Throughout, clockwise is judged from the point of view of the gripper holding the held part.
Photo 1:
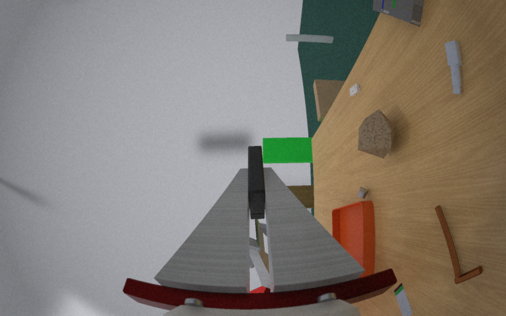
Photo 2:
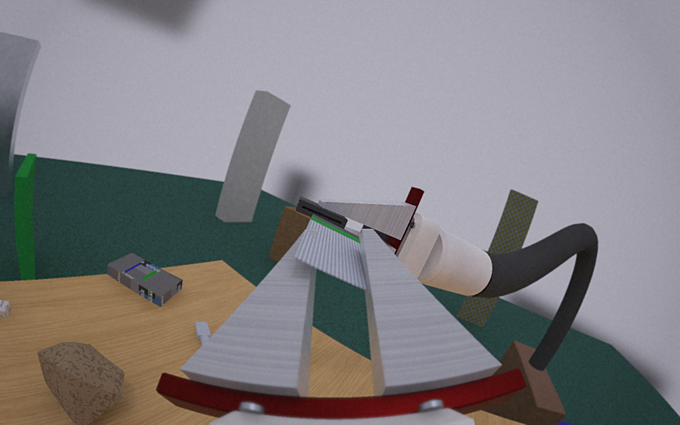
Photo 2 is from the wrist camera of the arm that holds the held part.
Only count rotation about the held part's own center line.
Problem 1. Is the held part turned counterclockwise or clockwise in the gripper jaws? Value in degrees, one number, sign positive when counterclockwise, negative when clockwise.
-28

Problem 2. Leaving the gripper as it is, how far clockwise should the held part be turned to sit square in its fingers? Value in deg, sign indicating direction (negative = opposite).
-28

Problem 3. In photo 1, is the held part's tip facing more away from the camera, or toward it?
Toward

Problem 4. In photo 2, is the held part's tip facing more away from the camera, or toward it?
Away
